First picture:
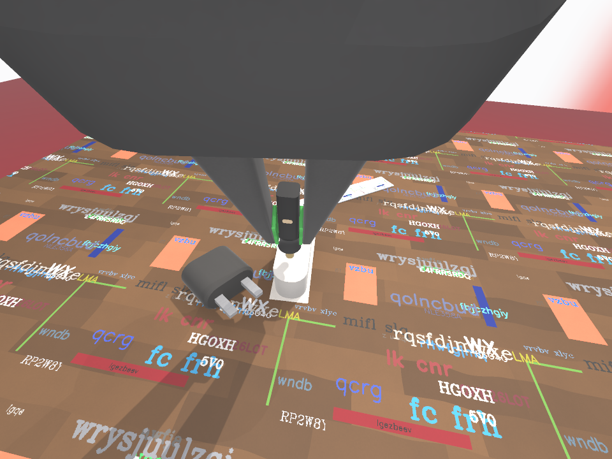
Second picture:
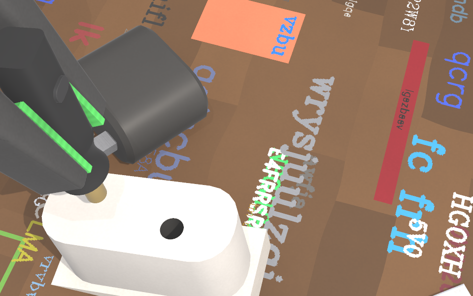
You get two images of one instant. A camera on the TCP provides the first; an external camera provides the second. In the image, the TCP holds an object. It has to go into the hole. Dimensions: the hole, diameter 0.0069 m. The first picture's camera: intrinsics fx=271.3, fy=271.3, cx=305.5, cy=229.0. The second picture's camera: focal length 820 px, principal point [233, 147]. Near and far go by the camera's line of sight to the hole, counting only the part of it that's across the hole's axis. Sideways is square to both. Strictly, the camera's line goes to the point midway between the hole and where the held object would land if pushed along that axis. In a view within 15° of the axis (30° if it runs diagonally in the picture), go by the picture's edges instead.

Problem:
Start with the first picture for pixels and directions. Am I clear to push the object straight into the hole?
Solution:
Not yet. Move the object 7.5 mm to the right and 21.8 mm further from the camera. Then slide it straight in.
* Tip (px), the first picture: [289, 255]
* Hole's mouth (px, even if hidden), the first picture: [299, 235]
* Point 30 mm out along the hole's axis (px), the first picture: [300, 209]
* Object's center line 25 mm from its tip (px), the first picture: [289, 233]
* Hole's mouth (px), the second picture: [171, 228]
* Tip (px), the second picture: [97, 194]
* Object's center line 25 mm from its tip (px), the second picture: [69, 144]
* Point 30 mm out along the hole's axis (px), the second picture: [146, 170]
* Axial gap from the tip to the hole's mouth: 5.9 mm
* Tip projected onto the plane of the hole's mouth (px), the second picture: [102, 205]
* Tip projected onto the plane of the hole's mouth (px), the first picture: [290, 259]

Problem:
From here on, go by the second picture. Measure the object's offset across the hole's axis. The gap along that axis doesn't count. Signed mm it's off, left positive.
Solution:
14.6 mm

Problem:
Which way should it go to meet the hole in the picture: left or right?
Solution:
Right
